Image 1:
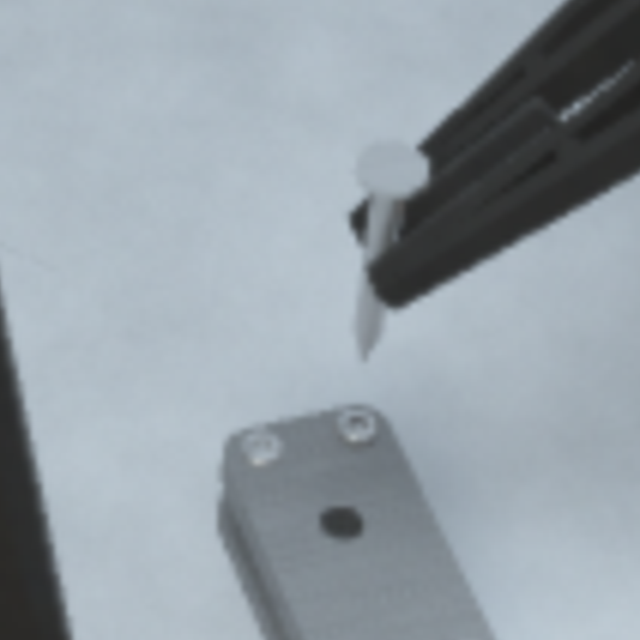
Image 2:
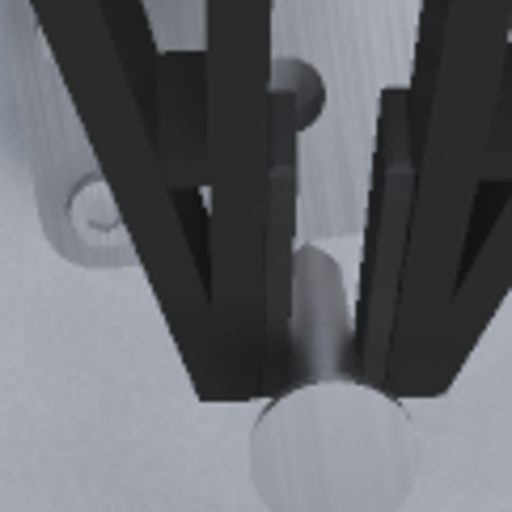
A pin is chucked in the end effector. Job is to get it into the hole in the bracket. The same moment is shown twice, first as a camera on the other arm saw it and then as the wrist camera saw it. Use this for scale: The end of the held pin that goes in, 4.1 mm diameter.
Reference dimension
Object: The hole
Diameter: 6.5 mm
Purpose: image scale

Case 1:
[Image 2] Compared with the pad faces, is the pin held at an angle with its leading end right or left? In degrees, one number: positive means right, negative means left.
0
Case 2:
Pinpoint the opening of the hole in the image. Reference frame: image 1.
[341, 522]
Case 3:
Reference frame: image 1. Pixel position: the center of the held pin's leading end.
[363, 361]
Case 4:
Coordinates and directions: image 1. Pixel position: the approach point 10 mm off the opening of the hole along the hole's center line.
[348, 476]
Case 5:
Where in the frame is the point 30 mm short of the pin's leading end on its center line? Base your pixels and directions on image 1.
[390, 183]
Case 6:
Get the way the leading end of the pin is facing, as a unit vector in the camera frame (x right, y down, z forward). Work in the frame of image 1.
[-0.05, 0.51, 0.86]
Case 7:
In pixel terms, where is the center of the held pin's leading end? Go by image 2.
[307, 246]
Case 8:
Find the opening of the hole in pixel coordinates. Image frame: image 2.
[284, 96]
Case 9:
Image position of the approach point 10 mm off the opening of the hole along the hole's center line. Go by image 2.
[289, 133]
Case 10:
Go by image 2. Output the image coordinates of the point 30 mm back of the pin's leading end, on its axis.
[331, 439]
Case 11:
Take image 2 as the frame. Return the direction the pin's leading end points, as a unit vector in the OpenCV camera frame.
[0.04, -0.39, 0.92]
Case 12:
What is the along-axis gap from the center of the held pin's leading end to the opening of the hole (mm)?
33.0 mm
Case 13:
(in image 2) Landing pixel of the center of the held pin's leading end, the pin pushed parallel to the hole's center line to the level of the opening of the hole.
[288, 102]
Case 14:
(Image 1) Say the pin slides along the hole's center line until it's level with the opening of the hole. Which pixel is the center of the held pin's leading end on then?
[338, 525]
